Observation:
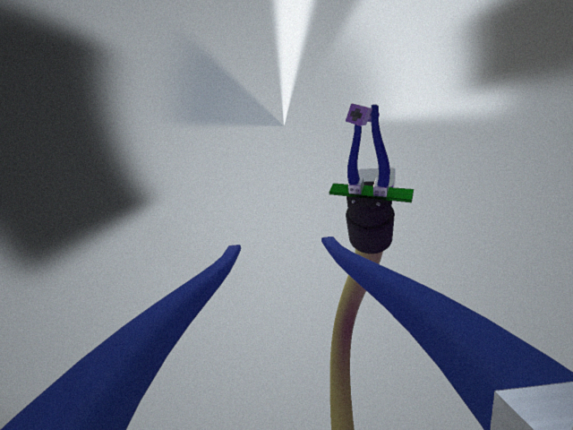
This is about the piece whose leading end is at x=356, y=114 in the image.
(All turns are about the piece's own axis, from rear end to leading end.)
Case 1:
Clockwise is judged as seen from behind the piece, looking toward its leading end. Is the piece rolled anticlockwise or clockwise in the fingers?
Anticlockwise
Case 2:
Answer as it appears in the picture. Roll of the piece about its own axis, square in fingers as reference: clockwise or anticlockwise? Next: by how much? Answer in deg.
Clockwise, 18.4°
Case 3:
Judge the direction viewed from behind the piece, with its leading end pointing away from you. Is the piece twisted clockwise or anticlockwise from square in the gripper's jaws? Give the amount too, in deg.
Anticlockwise, 18.4°
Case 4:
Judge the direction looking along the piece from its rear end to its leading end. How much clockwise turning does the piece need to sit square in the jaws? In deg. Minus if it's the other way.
18.4
